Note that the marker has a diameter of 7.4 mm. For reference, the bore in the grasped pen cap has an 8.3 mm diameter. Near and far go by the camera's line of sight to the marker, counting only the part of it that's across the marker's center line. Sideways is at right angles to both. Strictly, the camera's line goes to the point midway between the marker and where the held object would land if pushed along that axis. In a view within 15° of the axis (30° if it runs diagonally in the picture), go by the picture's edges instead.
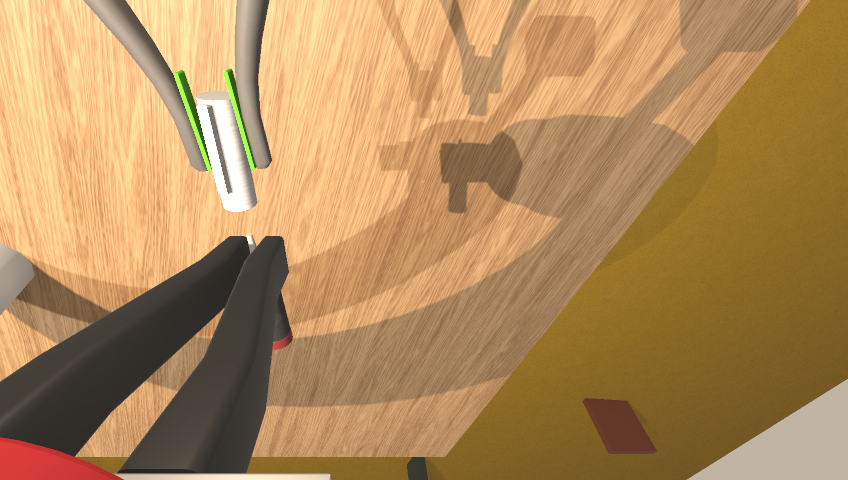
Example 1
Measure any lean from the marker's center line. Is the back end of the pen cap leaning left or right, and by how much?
Right, 3°
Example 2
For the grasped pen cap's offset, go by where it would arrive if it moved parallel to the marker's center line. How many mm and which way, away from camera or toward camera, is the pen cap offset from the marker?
12.7 mm toward the camera.
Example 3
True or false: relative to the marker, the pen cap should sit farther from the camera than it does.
True
